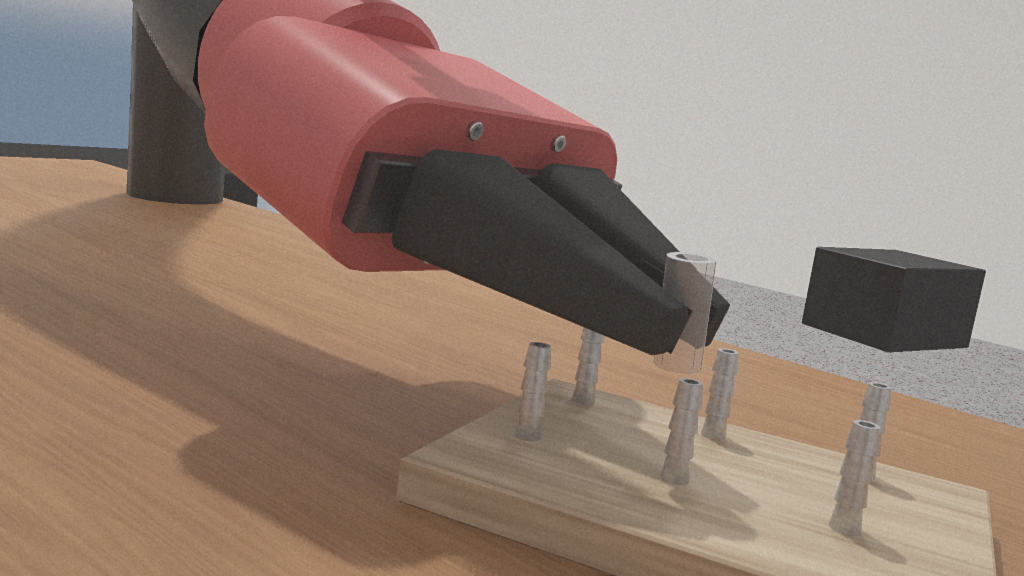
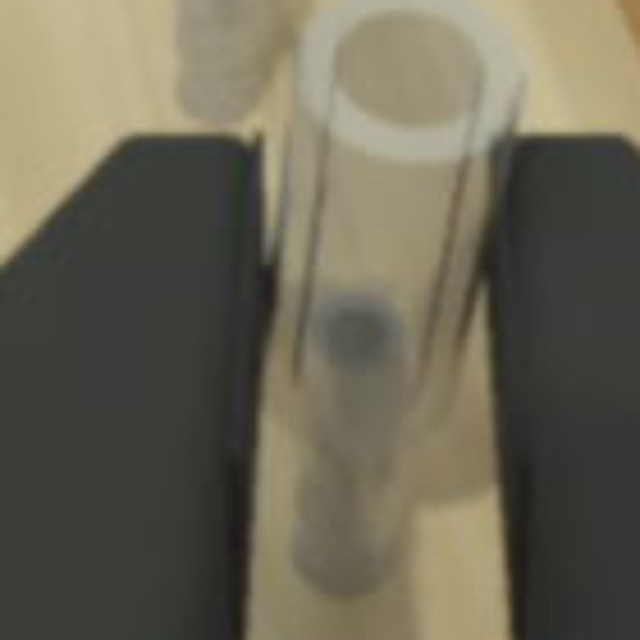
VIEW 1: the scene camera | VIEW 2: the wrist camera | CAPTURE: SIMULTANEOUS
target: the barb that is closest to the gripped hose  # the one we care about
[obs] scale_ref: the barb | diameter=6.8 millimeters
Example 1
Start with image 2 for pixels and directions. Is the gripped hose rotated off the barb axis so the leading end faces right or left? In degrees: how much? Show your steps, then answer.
Leading end at (357, 371)
20 mm back along its center line: (397, 142)
If it were straight, that would be at (370, 141)
The difference has a component of 26.3 px right
At about 20.4 px/mm, that's 26.3 / 20.4 = 1.3 mm
Its upper end leans asin(1.3 / 20) = 4° that way, so its leading end points left
Answer: Left, 4 degrees

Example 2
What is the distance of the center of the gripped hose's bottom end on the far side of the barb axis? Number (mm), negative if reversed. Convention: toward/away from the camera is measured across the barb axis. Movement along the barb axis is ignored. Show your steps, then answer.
Image 2: leading end at (357, 371), barb at (356, 333)
Image 1: leading end at (677, 365), barb at (691, 381)
Let g be the gap along the axis, d the offset away from image 2's camera, and s the offset to the right in image 2
s ≈ 0.2 mm
In image 2 it looks -2.0 mm out along the axis: 0.55 g + 0.83 d = -2.0
In image 1 it looks 3.0 mm out along the axis: 0.97 g - 0.13 d - 0.23 s = 3.0
Solving: g = 2.6 mm, d = -4.1 mm
Answer: -4.1

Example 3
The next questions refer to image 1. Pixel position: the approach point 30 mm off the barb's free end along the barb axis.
(713, 252)

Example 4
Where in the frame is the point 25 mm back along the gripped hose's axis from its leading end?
(691, 260)

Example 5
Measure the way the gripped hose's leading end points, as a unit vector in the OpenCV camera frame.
[-0.08, 0.97, 0.24]

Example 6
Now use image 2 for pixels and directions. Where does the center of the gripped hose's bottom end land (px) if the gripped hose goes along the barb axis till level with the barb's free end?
(355, 398)

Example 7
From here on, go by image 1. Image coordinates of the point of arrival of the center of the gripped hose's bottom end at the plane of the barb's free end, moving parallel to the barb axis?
(675, 376)

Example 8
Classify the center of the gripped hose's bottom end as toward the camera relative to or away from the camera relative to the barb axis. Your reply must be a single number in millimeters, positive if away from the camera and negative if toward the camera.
2.0

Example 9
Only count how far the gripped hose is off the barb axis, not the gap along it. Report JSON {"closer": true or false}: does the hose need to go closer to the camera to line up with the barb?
{"closer": true}
